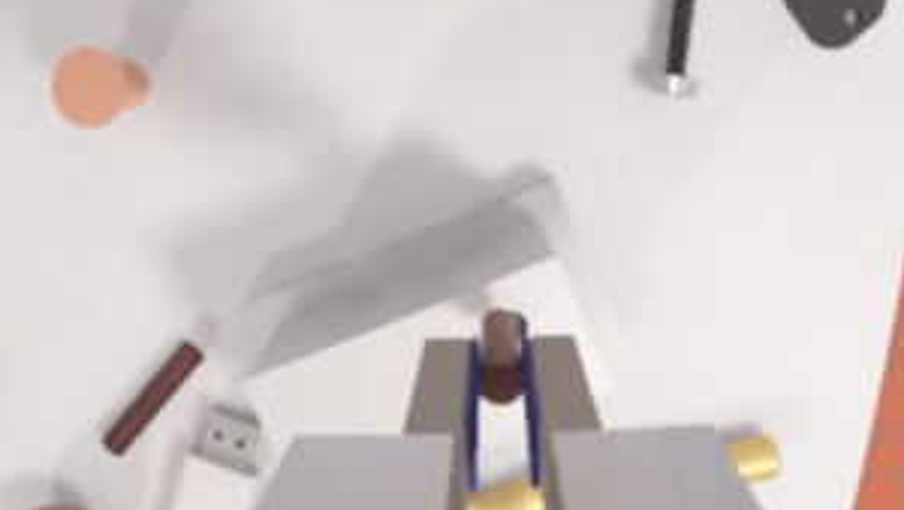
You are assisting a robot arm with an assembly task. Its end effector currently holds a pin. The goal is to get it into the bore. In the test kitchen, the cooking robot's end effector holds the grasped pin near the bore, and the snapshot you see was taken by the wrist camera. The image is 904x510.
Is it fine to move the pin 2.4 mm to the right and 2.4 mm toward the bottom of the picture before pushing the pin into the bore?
Not yet. Swing the pin's back end 2 degrees to the right, pivoting on its tip. Then make that move, and guide it straight in.

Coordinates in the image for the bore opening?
[510, 328]

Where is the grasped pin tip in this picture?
[499, 326]

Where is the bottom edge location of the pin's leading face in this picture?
[499, 344]

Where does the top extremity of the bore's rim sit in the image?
[510, 310]

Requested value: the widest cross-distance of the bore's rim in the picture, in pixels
37 px

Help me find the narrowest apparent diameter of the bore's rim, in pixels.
36 px

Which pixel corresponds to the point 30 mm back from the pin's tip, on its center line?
[500, 377]

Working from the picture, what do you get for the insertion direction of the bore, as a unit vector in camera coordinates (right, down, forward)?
[-0.06, 0.01, 1.00]

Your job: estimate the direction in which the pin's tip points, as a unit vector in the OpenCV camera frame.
[-0.03, 0.01, 1.00]

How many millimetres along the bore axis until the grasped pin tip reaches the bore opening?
Hard to tell from nearly end-on: probably 0 to 16 mm. A side view would settle it.

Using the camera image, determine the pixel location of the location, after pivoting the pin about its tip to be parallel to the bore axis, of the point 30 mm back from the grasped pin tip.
[508, 378]

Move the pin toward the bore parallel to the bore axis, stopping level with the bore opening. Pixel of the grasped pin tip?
[497, 315]
